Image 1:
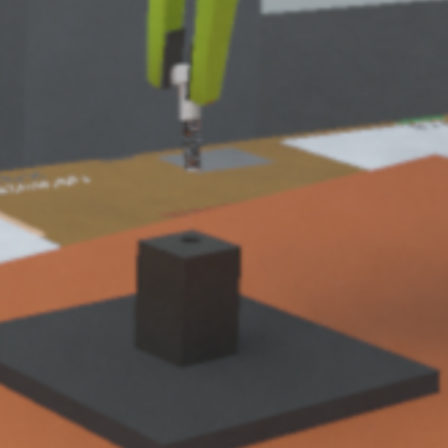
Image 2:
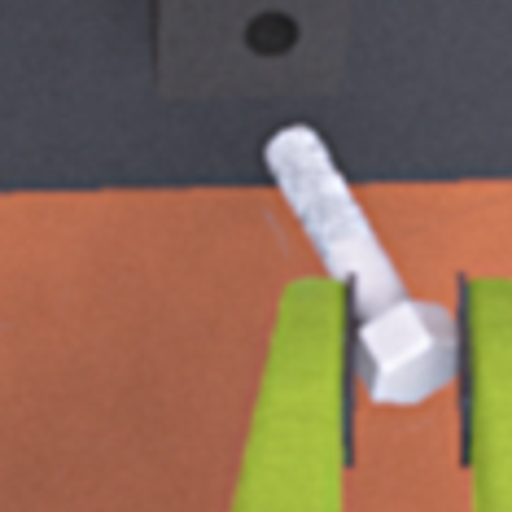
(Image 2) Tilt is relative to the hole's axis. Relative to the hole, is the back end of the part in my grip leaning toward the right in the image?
Yes
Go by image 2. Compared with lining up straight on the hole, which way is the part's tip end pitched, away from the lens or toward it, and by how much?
Toward the lens, 12°
